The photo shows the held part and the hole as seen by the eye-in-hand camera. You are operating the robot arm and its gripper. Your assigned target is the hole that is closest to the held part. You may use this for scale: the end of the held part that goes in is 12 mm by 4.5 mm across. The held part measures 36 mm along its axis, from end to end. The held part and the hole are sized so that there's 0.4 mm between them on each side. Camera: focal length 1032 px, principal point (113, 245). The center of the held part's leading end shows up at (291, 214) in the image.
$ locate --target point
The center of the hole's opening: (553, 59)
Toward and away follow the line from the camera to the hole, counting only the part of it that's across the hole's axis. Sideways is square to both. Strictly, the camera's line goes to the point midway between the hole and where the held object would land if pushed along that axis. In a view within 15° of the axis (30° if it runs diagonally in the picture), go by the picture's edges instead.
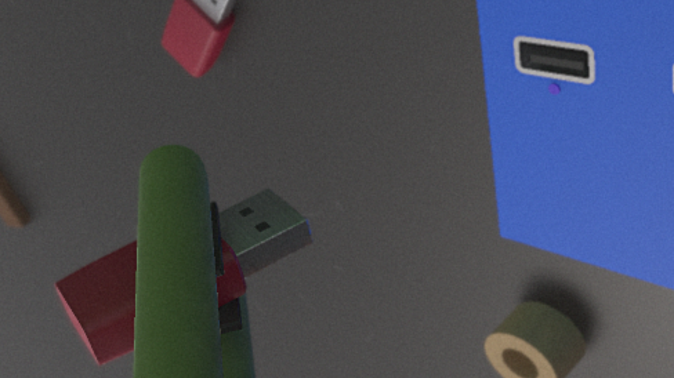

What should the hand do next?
Swing the held part's rear end 9° down in the image and 16° towards the camera, pivoting on its tip. Shift the held part 5.2 mm down in the image and 4.6 mm towards the camera. Then guide it straight in.
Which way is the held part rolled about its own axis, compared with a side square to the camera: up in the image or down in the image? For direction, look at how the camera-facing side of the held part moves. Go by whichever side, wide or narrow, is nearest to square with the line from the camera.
down
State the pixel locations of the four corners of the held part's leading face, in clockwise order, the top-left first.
(268, 186), (307, 218), (314, 243), (275, 210)
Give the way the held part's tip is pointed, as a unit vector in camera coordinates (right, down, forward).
[0.89, -0.44, 0.13]
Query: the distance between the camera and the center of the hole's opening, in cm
18.9 cm
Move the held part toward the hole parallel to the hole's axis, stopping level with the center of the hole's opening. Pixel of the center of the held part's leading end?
(516, 48)
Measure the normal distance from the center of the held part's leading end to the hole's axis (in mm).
6.9
